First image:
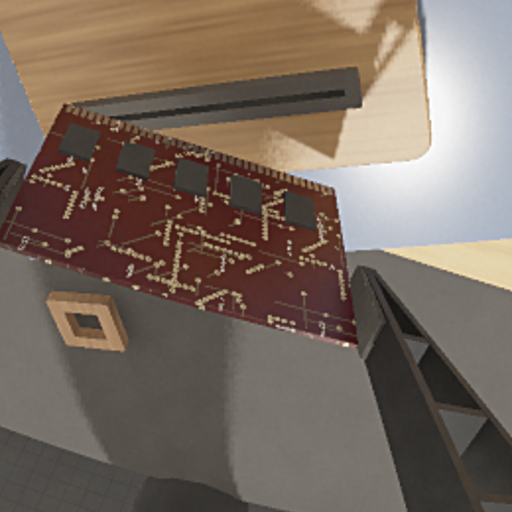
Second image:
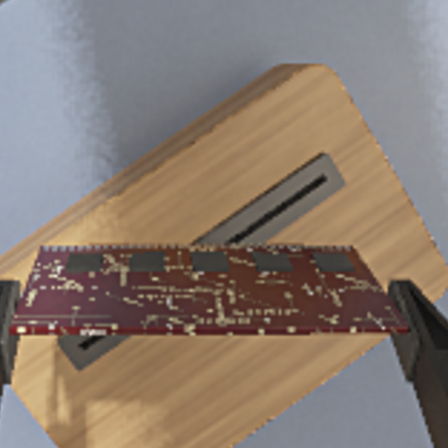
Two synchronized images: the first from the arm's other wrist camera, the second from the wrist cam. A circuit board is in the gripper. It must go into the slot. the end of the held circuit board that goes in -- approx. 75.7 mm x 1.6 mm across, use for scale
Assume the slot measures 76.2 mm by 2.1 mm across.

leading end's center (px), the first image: [201, 148]
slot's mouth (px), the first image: [204, 108]
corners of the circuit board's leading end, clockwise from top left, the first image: [69, 104], [329, 186], [327, 190], [68, 109]
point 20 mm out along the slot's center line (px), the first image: [184, 150]
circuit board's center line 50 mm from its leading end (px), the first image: [184, 279]
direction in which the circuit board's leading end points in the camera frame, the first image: [0.10, -0.50, 0.86]
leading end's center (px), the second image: [198, 247]
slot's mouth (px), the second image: [204, 262]
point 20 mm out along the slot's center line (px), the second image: [221, 278]
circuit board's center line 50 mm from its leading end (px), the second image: [209, 319]
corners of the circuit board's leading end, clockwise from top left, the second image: [47, 244], [346, 244], [345, 251], [48, 251]
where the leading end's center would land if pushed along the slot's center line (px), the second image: [190, 241]
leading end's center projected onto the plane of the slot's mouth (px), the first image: [210, 129]
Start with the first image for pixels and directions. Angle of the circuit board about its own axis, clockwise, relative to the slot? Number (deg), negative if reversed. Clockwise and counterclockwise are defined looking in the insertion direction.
33
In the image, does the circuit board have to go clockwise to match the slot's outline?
No.
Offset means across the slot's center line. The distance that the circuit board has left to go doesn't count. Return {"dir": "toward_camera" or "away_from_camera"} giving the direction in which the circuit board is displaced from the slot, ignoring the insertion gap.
{"dir": "away_from_camera"}
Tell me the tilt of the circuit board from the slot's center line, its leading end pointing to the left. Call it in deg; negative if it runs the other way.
9
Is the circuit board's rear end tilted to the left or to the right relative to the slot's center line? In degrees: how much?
right, 9°
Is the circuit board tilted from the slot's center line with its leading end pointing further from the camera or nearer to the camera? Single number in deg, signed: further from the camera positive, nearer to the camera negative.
6
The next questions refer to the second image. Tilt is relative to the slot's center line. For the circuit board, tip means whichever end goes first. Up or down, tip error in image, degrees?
Up 6°
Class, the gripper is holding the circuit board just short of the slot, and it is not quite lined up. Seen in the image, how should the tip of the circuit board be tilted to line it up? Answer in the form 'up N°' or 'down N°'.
down 6°
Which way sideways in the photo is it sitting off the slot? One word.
left
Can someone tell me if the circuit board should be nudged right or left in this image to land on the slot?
It should be nudged right.
